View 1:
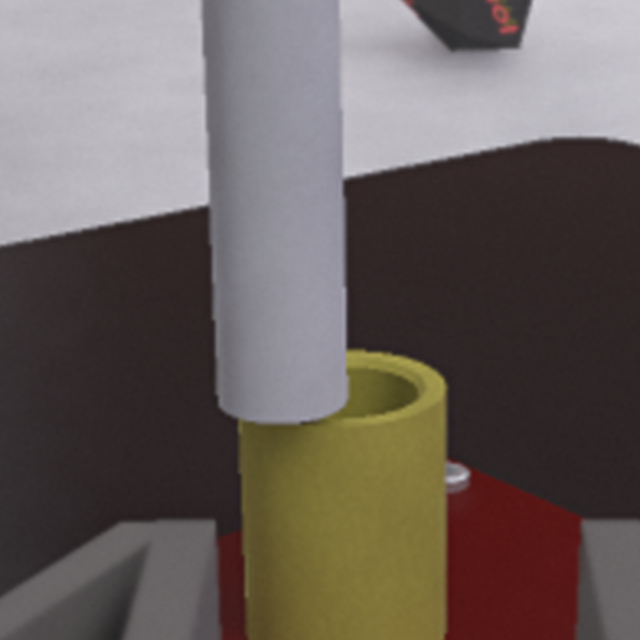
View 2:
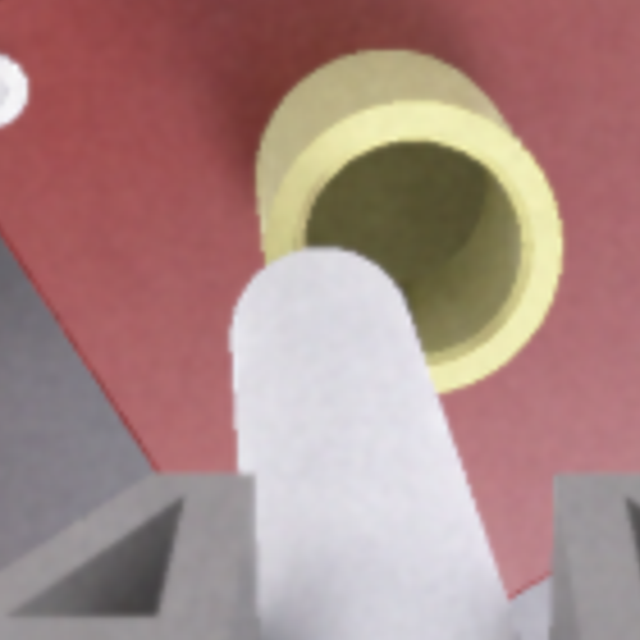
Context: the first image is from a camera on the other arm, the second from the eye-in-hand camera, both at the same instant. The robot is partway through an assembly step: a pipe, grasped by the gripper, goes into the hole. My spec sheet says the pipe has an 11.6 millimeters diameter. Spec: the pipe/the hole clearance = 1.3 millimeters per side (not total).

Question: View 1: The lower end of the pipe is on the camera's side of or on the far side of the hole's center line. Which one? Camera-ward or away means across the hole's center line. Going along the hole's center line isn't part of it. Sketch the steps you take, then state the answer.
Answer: View 1: tip at [282, 399], hole at [341, 387]
View 2: tip at [321, 336], hole at [413, 251]
Let g be the gap along the axis, d the offset away from view 1's camera, and s the offset to the right in view 1
s ≈ -5.4 mm
In view 1 it looks -1.0 mm out along the axis: 0.93 g + 0.36 d = -1.0
In view 2 it looks 2.9 mm out along the axis: 0.22 g - 0.86 d + 0.46 s = 2.9
Solving: g = 1.2 mm, d = -5.9 mm
Answer: camera's side
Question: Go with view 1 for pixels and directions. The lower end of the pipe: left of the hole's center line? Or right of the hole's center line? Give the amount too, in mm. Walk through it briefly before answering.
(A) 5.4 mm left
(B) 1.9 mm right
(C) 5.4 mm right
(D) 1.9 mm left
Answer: Tip at [282, 399], hole at [341, 387]
Gap along the axis ≈ 1.3 mm
Pushed straight in, it lands at [283, 412]
Its miss has a component of 59.0 px left
Scale that way ≈ 11.01 px/mm
Offset = 59.0 / 11.01 = 5.4 mm
Answer: A
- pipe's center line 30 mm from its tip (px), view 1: [272, 65]
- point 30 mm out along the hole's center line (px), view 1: [335, 63]
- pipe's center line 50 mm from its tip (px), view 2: [372, 593]
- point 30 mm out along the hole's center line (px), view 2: [459, 366]
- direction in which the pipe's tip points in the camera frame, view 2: [-0.08, -0.30, 0.95]
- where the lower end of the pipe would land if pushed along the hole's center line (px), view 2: [320, 331]
